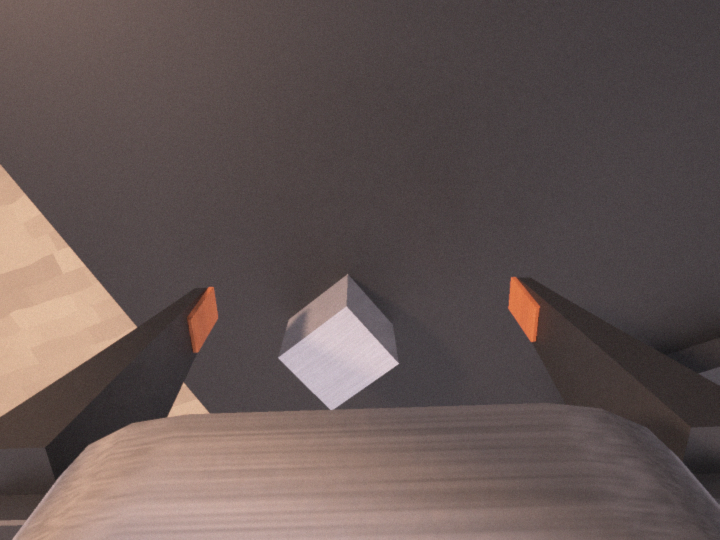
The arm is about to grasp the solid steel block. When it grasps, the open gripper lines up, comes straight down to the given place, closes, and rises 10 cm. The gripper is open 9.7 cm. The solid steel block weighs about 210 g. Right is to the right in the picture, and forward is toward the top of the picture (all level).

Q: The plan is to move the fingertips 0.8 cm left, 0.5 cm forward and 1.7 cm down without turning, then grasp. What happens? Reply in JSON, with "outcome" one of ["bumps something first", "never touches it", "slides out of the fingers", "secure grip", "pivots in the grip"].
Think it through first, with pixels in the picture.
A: Open fingertips: (204, 268) and (474, 259)
Their height above the table: 1.5 cm
Way in: clear.
Between the pads: nothing. They close 0.4 cm to the side of it.
Answer: {"outcome": "never touches it"}

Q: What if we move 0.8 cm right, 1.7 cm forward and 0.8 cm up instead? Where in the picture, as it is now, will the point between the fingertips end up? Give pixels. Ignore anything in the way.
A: (388, 255)
